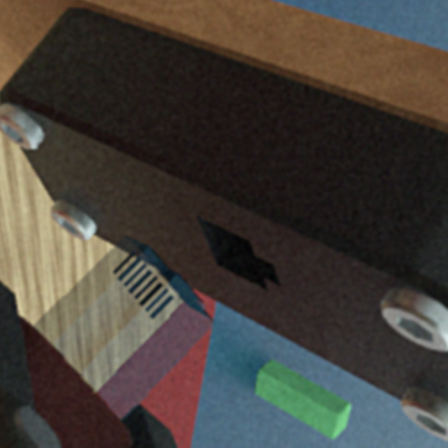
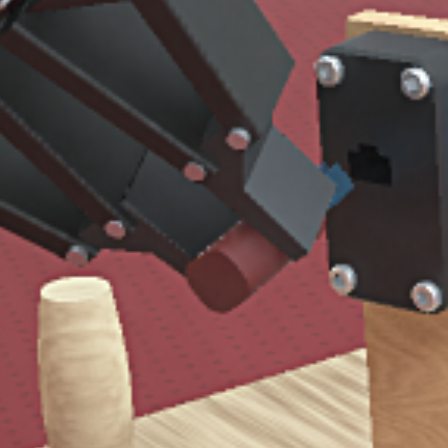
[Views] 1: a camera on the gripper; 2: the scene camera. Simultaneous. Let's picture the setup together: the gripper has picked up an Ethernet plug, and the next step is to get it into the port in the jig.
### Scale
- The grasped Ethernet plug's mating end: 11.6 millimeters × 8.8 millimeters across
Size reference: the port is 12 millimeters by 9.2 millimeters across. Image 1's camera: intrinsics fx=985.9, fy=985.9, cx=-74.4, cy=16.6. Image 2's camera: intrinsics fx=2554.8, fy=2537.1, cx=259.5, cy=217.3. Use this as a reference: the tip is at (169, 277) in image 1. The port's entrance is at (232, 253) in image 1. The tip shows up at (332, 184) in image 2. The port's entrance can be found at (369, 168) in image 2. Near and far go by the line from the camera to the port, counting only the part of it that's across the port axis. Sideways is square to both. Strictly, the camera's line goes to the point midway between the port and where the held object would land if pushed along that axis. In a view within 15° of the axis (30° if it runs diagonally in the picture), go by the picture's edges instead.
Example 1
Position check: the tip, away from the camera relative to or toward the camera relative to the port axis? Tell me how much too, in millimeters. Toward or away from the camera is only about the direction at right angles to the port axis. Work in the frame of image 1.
Toward, 3.6 mm
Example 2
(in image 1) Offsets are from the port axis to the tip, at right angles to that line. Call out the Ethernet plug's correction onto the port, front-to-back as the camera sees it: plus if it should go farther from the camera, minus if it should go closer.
+3.6 mm
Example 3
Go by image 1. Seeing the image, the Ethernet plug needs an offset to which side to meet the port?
The right
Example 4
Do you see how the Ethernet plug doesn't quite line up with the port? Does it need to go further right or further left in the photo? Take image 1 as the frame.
It needs to go further right.
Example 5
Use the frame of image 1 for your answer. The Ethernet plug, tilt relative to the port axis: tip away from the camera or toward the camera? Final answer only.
Toward
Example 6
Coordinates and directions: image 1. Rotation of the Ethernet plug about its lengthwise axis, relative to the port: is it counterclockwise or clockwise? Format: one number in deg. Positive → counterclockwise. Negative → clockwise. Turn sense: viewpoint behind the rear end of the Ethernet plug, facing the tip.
35.2
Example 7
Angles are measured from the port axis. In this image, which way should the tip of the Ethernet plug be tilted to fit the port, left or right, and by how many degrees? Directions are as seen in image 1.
Left, 9.7 degrees
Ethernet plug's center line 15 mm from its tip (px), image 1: (74, 374)
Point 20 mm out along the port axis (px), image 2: (317, 194)
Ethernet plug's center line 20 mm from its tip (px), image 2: (282, 226)
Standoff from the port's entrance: 7.7 mm
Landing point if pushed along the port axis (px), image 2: (352, 174)
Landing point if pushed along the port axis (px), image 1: (206, 223)
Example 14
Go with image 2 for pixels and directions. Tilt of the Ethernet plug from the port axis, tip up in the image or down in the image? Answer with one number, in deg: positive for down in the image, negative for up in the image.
-10.0
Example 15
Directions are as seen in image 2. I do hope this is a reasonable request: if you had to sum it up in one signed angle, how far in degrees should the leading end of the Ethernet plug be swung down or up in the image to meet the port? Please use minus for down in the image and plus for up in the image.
-10.0°
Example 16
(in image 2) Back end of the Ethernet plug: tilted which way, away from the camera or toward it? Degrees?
Away from the camera, 4.8°
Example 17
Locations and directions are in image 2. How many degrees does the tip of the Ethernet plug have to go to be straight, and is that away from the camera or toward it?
4.8°, away from the camera
